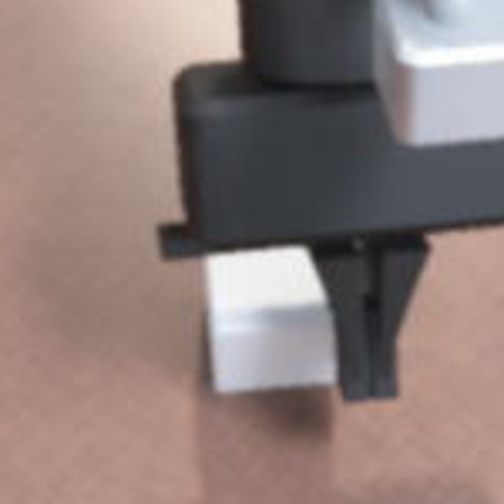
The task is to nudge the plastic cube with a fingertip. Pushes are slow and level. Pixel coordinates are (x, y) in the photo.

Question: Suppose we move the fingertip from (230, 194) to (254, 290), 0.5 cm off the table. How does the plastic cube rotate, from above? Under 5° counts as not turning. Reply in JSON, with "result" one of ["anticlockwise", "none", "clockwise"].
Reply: {"result": "none"}
